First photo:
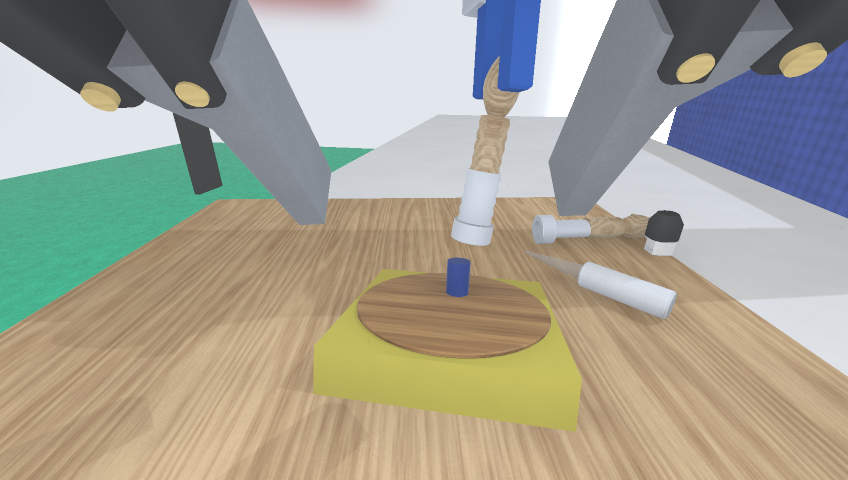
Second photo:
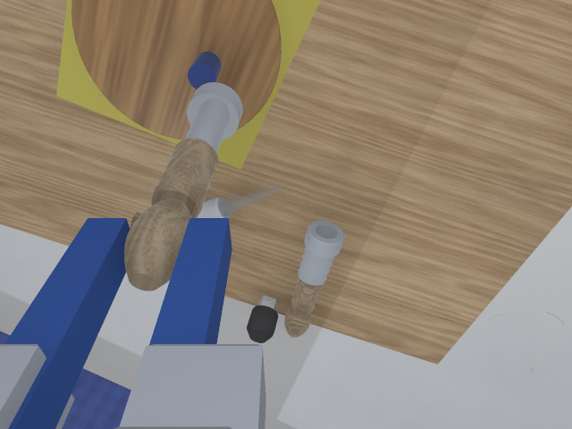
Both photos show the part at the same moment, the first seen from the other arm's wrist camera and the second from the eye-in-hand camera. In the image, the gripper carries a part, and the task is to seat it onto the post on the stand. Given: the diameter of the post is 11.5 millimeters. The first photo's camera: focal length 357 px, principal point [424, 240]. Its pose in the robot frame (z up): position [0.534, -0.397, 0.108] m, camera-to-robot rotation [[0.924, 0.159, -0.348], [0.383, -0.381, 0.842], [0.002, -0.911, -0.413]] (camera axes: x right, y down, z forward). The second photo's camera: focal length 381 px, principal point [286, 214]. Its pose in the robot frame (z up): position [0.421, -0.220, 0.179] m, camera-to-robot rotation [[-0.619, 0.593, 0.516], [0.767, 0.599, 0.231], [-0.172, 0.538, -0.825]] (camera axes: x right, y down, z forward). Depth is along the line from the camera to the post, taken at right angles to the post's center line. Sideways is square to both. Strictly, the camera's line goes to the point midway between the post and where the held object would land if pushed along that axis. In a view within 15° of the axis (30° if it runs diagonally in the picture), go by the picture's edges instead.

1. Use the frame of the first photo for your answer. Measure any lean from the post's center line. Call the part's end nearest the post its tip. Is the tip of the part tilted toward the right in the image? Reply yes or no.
no

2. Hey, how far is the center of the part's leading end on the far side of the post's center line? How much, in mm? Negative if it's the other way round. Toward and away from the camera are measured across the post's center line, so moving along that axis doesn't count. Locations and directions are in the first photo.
9.7

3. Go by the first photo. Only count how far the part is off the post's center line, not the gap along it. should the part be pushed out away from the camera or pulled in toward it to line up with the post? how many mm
pulled in toward the camera, 9.7 mm

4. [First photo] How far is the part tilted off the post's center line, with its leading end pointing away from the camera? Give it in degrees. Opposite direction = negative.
2

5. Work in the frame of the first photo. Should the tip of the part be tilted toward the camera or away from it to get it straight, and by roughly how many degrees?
Toward the camera, 2°
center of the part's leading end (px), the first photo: [470, 239]
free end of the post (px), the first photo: [459, 260]
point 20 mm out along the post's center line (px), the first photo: [461, 221]
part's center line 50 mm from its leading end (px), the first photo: [490, 140]
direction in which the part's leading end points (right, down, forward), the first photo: [-0.16, 0.95, 0.28]
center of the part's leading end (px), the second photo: [217, 105]
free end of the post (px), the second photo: [201, 77]
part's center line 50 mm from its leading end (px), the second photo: [184, 184]
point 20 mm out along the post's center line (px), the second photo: [192, 95]
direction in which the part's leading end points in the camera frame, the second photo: [0.08, -0.70, 0.71]
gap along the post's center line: 9.0 mm
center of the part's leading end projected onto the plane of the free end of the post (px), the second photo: [220, 97]
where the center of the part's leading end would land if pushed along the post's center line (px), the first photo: [469, 256]

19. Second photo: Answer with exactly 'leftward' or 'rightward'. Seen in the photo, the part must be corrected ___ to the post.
leftward

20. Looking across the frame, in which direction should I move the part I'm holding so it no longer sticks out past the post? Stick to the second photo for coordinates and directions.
To the left.

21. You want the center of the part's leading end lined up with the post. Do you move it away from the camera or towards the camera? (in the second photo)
towards

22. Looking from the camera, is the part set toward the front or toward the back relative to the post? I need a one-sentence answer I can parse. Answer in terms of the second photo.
It is set toward the back.
